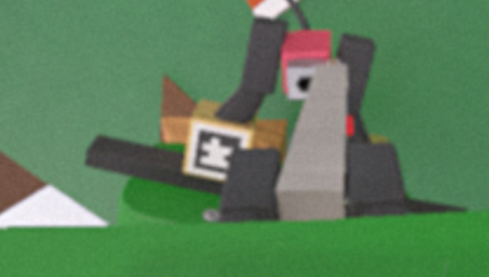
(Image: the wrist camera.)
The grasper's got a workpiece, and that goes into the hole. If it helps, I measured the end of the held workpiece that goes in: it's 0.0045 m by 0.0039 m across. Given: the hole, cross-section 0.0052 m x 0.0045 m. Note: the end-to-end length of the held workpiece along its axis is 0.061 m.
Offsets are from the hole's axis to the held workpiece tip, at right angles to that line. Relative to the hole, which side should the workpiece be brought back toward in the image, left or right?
Left
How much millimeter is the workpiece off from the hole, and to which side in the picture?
6.5 mm to the right
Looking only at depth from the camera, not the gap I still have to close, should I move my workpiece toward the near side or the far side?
Toward the far side.
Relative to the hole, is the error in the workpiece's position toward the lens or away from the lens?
Toward the lens
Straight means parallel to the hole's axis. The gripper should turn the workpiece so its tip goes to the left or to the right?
So the tip goes to the left.
